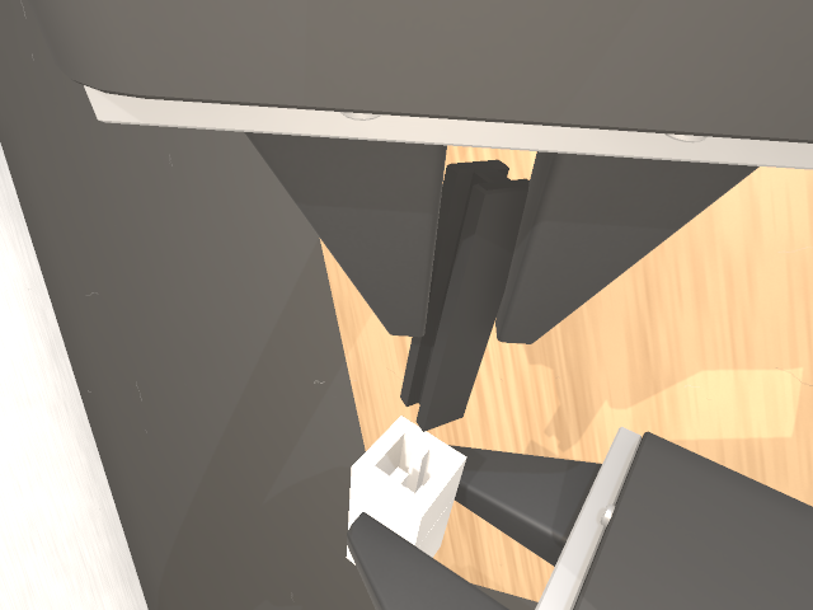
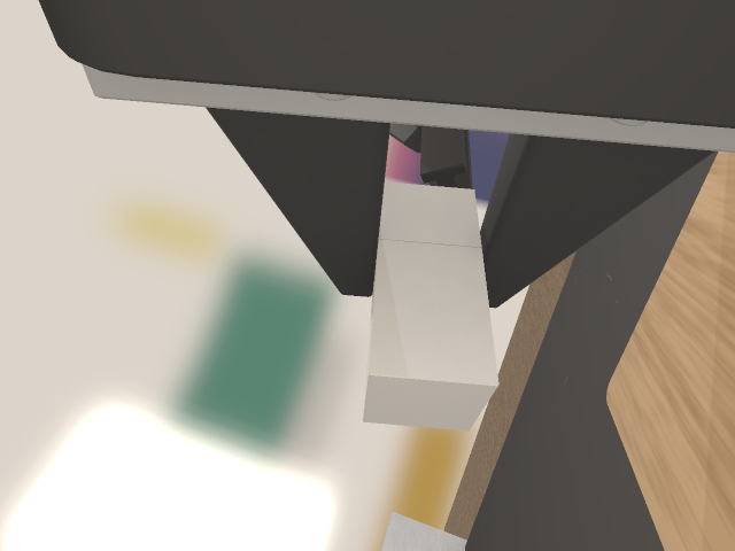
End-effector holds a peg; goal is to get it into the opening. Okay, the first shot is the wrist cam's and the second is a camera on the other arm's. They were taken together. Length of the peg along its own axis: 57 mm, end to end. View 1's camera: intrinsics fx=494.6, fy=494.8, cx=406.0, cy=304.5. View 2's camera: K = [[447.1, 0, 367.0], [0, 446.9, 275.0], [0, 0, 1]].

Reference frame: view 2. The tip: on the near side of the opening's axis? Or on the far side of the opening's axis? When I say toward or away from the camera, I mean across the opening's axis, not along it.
far side
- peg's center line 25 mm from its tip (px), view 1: (452, 326)
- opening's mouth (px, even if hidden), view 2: (421, 217)
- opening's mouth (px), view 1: (410, 460)
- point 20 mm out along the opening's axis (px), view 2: (420, 163)
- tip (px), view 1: (430, 408)
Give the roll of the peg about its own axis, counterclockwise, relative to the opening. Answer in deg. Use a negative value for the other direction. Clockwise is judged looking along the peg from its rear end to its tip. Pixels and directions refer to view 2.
-25.5
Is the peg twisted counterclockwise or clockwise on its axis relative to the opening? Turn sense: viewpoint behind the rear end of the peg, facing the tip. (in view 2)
clockwise
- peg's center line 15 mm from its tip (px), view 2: (446, 148)
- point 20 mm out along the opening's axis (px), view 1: (420, 404)
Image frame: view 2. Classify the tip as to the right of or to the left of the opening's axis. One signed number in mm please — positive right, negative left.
6.3
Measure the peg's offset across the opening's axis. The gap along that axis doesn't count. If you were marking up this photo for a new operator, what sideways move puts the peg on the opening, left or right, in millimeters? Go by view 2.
Left, 6.3 mm
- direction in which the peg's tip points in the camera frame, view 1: [-0.14, 0.78, 0.61]
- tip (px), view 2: (447, 186)
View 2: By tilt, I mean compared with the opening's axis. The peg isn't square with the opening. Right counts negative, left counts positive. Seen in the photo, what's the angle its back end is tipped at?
-1.8°
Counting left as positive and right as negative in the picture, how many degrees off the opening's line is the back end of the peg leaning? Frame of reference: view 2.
-1.8°
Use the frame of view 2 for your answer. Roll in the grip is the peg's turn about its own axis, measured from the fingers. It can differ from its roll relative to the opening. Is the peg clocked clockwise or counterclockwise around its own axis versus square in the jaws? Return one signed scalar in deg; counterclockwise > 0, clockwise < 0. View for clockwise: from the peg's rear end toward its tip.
31.0
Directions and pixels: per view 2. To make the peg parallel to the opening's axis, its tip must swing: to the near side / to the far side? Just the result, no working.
near side
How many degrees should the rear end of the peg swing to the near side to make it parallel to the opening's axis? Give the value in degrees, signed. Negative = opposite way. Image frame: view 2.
-1.6
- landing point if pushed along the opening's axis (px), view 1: (424, 441)
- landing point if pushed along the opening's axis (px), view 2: (449, 221)
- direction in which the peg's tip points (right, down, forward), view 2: [-0.09, 0.80, -0.60]
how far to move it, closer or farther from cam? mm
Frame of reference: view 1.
closer, 6.1 mm
